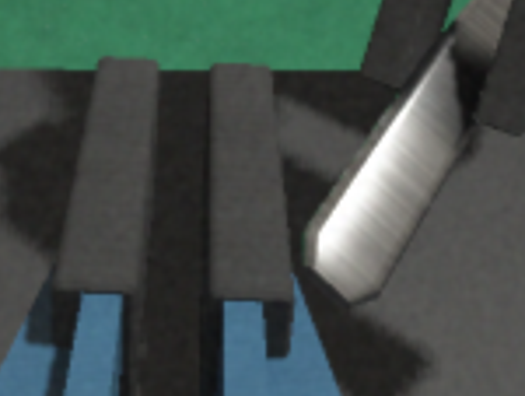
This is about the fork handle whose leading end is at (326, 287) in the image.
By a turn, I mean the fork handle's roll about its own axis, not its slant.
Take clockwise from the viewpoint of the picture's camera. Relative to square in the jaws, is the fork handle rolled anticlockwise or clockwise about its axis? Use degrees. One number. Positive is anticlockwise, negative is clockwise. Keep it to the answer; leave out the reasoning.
-29

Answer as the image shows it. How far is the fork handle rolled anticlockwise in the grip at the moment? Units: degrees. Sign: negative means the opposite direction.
-29

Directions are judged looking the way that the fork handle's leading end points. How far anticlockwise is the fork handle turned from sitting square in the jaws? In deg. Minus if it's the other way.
+29
